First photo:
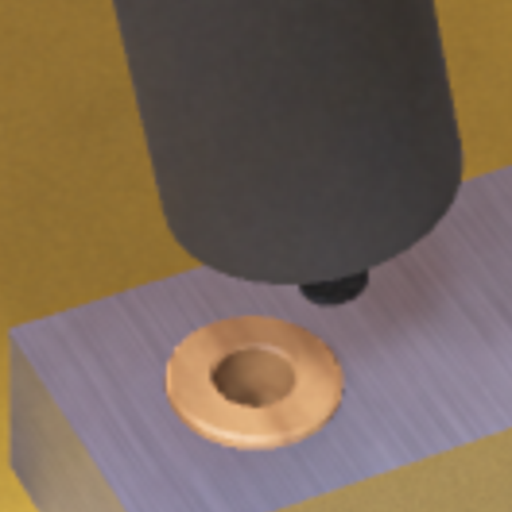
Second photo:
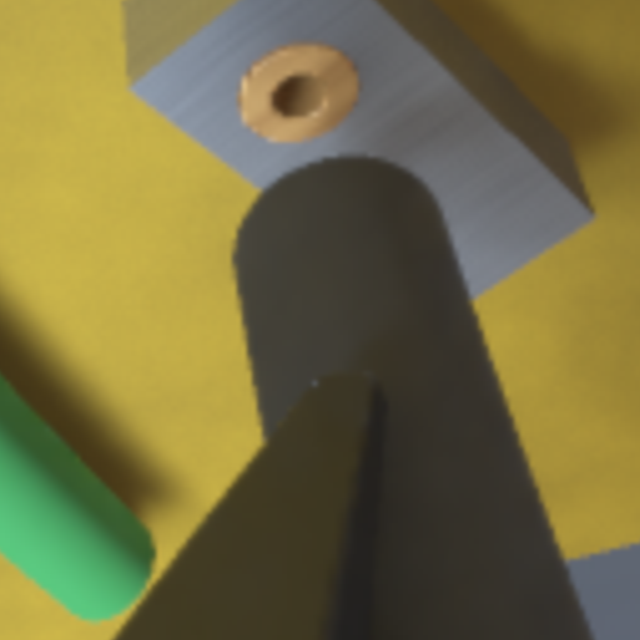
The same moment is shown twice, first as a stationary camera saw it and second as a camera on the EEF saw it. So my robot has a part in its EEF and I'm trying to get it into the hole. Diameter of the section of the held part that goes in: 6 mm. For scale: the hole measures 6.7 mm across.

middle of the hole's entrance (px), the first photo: (254, 374)
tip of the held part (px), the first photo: (334, 282)
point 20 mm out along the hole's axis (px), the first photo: (262, 197)
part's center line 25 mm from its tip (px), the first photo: (284, 50)
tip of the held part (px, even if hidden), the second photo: (326, 192)
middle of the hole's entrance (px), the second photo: (299, 97)
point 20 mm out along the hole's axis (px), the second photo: (325, 217)
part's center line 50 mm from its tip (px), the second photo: (403, 493)
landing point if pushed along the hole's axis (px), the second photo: (313, 133)
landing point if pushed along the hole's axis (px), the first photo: (328, 372)

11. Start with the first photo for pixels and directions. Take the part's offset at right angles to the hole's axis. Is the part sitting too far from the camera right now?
Yes

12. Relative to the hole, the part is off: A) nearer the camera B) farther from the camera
B

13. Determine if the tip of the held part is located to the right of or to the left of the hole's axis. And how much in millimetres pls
right, 6.1 mm

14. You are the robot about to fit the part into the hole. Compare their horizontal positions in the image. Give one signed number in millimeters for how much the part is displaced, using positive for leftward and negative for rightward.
-6.1 mm

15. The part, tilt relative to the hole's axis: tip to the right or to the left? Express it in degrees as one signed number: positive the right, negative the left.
11

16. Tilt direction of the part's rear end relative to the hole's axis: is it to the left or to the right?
left

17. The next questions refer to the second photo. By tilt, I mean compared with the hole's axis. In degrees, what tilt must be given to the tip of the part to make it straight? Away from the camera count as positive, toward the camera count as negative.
-11°

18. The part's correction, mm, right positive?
-0.7 mm
